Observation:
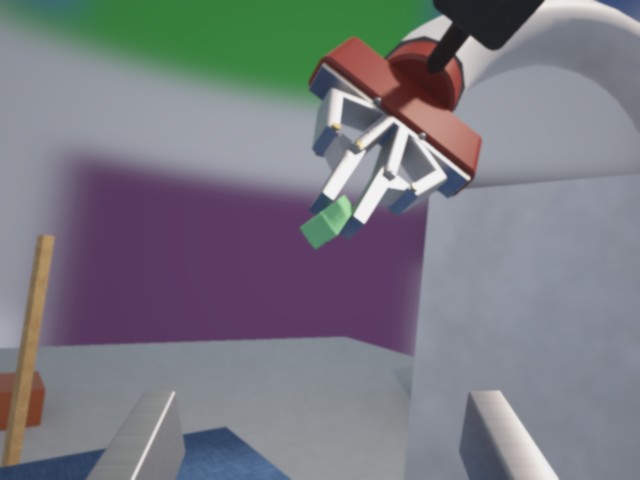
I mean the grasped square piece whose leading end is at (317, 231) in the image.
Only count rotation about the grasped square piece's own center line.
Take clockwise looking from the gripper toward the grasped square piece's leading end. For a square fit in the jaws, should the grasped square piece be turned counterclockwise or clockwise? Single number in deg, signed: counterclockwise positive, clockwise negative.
-17
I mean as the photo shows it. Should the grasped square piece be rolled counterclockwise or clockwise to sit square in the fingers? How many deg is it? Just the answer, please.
17 degrees counterclockwise
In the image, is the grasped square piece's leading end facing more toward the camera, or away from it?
Toward
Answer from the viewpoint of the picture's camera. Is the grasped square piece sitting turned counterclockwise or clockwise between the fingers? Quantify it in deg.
17 degrees clockwise
